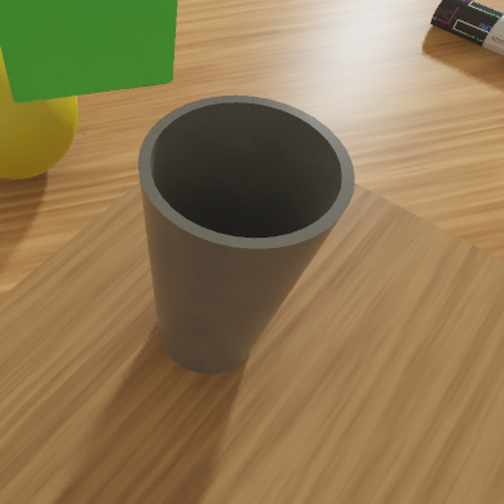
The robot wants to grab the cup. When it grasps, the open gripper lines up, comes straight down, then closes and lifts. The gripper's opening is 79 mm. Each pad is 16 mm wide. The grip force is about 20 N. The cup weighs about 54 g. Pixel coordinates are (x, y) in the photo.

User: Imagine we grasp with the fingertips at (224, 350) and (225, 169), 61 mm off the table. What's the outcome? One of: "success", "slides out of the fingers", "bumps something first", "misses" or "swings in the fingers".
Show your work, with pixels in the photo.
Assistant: Way in: clear.
The fingers overlap it by 41 mm from their tips.
Width at the pads: 60 mm
Once gripped, the pads press on it head-on.
Weight: about 54 g
Center of mass: (220, 266), 0 mm horizontally from the middle of where it's gripped
The pads can hold that.
Answer: success
